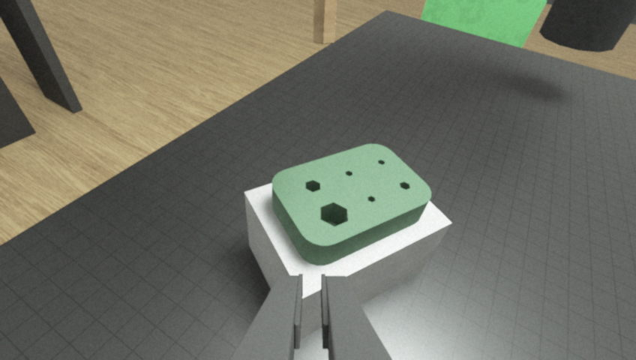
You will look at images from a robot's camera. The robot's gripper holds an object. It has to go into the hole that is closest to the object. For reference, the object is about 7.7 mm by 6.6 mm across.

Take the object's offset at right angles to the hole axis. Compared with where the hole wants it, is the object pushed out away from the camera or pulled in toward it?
Pulled in

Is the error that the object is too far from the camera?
No

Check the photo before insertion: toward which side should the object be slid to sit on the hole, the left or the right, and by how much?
The right, 2.2 mm

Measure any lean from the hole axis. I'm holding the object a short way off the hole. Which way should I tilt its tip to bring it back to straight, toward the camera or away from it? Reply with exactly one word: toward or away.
away

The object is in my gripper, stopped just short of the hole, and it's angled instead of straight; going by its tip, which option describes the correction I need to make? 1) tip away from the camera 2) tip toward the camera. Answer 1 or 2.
1
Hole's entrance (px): (313, 185)
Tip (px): (323, 41)
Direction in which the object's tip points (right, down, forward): [-0.03, 0.82, 0.58]
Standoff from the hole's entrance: 68.1 mm
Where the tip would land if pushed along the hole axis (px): (307, 188)
